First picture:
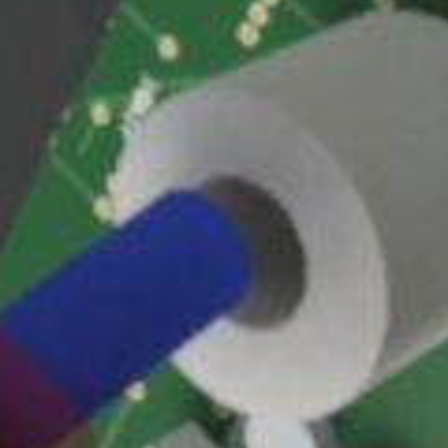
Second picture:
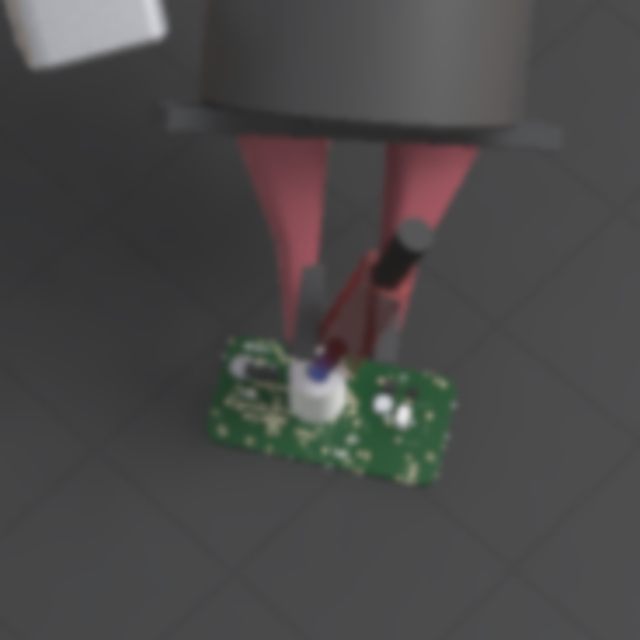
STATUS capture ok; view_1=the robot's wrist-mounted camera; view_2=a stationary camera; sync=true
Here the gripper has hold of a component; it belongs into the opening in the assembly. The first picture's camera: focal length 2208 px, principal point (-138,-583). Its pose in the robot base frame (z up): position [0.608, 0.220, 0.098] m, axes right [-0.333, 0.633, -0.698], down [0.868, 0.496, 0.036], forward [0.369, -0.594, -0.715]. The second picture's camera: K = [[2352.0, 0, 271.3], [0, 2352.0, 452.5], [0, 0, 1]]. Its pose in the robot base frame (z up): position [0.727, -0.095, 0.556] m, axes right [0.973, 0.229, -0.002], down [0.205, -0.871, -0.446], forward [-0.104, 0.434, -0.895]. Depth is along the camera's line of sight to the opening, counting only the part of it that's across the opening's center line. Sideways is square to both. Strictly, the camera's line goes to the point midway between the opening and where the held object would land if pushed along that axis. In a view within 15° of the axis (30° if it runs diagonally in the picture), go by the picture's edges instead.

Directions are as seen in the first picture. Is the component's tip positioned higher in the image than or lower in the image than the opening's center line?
Higher
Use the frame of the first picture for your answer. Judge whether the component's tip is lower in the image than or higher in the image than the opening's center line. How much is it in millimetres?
Higher, 1.0 mm
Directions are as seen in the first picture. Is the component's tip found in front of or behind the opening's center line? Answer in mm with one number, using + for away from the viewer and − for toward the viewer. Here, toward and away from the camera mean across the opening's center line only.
1.0
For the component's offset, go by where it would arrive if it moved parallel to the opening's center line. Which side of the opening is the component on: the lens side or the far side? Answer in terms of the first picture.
the far side
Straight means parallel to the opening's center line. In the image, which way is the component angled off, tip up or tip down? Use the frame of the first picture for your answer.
Tip up
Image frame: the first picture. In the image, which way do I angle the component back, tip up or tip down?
Tip down
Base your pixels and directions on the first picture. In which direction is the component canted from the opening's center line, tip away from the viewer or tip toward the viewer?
Toward
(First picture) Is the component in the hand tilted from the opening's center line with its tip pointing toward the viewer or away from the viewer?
Toward
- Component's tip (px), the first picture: (205,243)
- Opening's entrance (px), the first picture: (243,253)
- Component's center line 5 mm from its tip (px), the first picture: (128,301)
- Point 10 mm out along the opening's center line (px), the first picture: (102,328)
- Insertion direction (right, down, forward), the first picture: [0.70, -0.04, 0.71]
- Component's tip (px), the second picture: (318,375)
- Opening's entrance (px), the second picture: (318,371)
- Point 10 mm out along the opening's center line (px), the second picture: (318,353)
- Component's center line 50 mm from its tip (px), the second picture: (377,289)
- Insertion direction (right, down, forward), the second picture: [0.00, 0.45, 0.89]
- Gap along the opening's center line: 0.9 mm
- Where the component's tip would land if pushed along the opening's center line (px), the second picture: (318,376)
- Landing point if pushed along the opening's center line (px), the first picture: (217,238)
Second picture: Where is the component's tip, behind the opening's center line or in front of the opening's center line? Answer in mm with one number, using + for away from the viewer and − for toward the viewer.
-1.4
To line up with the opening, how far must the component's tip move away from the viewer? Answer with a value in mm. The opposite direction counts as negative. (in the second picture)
1.4
